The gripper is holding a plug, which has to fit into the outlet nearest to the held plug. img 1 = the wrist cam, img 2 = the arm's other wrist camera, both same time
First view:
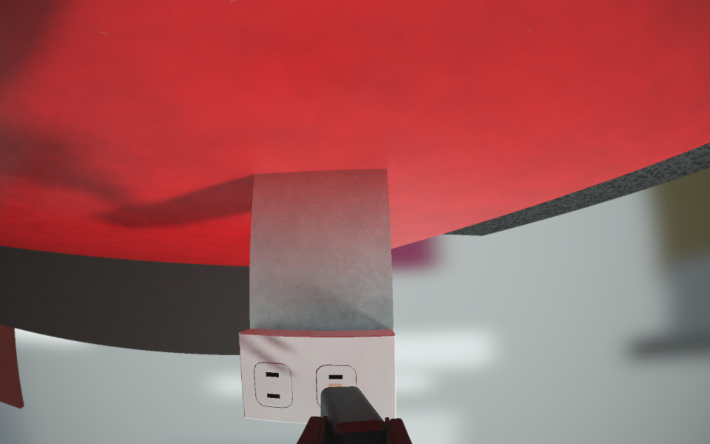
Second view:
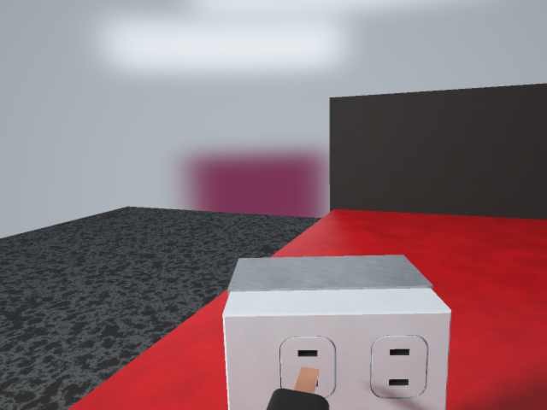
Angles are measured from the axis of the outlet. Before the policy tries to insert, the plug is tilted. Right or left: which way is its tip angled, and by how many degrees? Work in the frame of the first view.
Left, 13 degrees
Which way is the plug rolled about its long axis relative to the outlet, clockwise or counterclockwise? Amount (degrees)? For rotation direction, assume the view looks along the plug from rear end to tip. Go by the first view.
Clockwise, 2 degrees
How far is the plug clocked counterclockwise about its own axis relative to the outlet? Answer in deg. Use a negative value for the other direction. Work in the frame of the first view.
-2
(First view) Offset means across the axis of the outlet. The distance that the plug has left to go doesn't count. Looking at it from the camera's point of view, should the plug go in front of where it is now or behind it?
front
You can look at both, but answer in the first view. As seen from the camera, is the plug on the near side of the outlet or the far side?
far
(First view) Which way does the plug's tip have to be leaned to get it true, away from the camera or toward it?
Toward
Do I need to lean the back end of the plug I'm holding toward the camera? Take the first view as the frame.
No.
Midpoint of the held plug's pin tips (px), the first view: (334, 396)
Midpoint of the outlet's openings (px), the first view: (336, 388)
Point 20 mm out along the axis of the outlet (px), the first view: (332, 400)
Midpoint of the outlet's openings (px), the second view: (307, 368)
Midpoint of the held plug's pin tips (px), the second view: (309, 385)
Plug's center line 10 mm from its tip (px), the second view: (304, 404)
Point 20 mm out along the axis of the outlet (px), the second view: (311, 404)
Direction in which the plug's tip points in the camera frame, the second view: [0.25, -0.18, 0.95]
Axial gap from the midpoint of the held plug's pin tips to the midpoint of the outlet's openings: 11 mm
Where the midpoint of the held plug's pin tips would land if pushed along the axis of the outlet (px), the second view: (307, 366)
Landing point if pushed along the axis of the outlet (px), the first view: (336, 389)
